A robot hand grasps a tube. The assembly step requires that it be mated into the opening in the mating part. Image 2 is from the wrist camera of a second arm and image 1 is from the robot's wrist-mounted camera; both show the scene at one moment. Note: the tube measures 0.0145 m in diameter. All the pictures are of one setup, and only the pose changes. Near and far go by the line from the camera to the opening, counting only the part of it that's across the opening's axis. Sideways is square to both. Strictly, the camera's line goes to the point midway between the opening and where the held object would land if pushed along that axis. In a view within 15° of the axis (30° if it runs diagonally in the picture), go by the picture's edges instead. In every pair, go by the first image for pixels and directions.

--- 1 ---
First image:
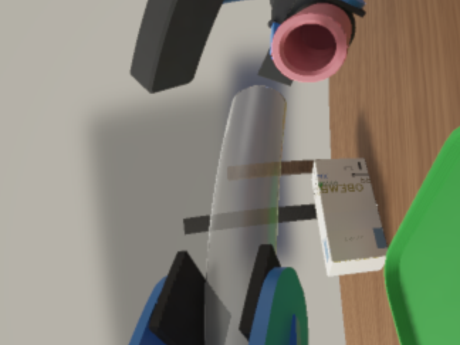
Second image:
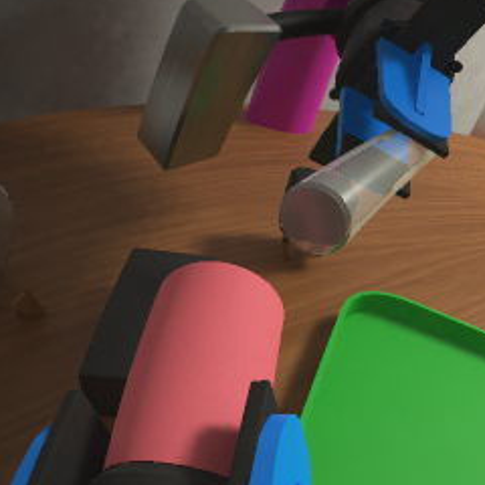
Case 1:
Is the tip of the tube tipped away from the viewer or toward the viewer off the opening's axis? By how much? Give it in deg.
toward, 17.3 deg
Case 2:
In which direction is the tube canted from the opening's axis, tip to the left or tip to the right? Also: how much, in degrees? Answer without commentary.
left, 15.8 deg
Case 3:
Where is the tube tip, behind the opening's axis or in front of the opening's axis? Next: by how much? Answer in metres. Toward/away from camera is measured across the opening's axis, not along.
behind, 0.0152 m
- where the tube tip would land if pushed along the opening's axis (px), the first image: (273, 84)

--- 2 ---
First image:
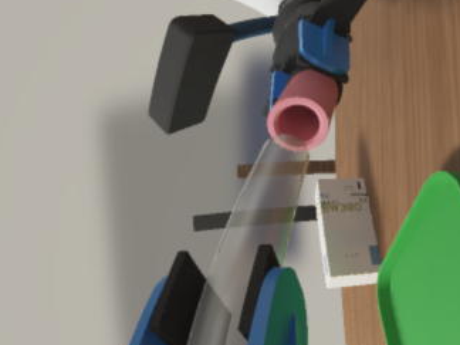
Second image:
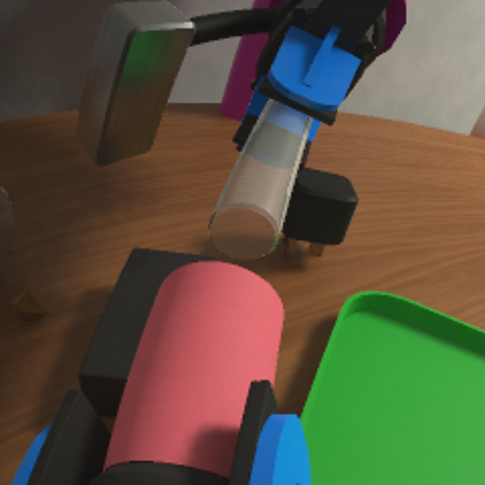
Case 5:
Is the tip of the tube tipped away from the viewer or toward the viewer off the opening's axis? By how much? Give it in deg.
0.0 deg
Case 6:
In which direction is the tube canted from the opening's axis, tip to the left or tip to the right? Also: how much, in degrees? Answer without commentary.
0.0 deg
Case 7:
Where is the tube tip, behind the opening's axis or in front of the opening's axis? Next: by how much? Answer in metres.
0.0000 m
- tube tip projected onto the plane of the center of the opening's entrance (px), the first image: (297, 125)

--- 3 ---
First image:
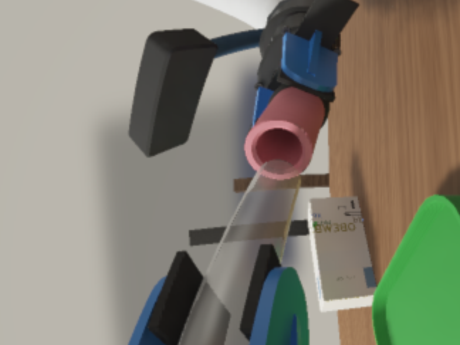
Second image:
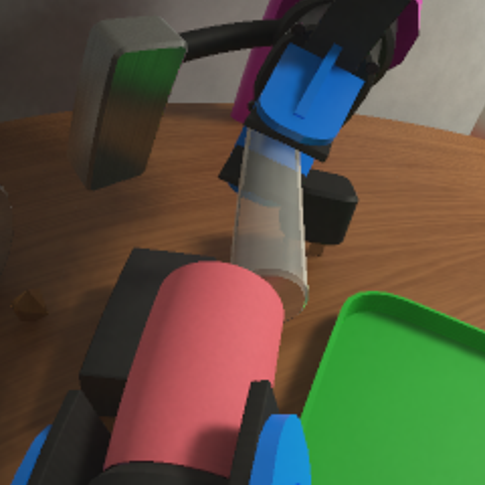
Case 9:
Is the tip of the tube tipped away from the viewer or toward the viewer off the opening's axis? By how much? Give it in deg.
away, 8.8 deg
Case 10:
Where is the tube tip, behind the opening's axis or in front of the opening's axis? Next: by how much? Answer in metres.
behind, 0.0071 m
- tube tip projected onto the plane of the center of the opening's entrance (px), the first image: (281, 172)

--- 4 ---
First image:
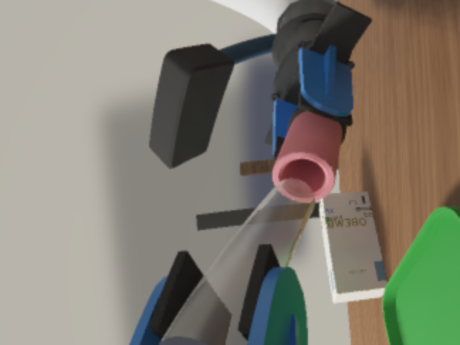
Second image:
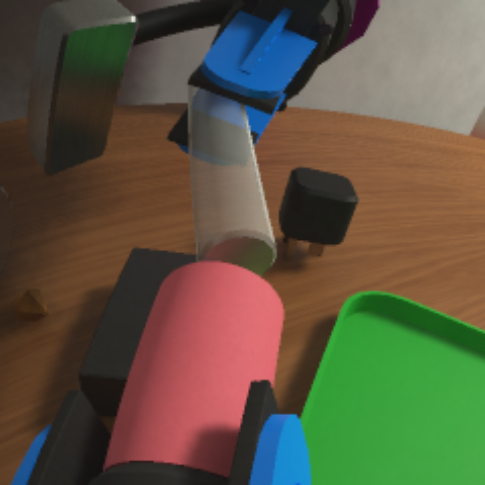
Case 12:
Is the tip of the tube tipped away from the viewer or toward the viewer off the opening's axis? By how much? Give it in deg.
away, 18.9 deg
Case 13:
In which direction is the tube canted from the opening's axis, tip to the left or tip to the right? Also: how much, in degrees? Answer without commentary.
right, 7.4 deg
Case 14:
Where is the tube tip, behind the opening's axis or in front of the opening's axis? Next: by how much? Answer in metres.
behind, 0.0012 m
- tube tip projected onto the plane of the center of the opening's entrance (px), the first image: (298, 180)

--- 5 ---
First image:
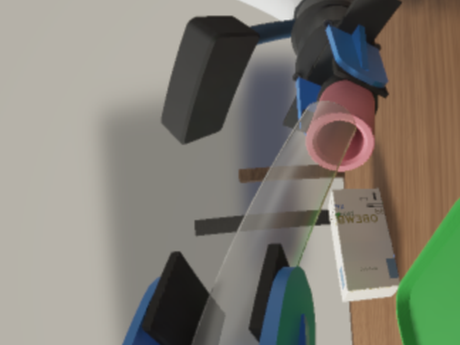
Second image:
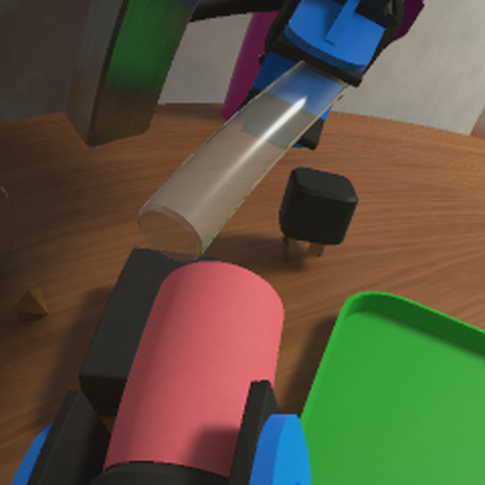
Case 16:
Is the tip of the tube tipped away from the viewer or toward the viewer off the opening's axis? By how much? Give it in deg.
toward, 18.5 deg
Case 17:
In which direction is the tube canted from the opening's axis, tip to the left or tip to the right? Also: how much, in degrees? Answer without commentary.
right, 11.0 deg
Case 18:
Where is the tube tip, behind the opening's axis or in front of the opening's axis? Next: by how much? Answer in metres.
in front, 0.0129 m
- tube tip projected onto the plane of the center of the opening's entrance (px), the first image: (335, 104)
